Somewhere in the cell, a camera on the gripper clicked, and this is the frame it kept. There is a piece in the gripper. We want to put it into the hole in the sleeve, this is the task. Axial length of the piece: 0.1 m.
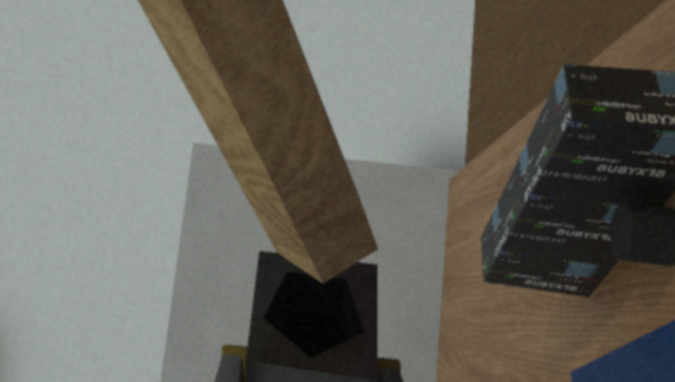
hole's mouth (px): (313, 310)
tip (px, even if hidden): (327, 238)
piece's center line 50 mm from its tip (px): (253, 76)
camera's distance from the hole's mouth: 17.3 cm
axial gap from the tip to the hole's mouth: 16 mm
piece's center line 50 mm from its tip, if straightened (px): (346, 66)
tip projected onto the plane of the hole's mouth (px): (323, 278)
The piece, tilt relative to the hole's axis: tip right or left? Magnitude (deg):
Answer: right, 18°
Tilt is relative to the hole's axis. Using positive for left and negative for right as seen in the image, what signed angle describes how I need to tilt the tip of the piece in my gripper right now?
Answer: 18°
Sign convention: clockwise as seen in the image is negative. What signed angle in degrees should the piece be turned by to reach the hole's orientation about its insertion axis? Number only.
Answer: 2
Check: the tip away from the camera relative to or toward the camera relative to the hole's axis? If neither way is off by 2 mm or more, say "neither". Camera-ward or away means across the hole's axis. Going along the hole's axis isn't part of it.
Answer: away
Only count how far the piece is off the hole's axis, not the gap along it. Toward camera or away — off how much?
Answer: 9 mm away from the camera.
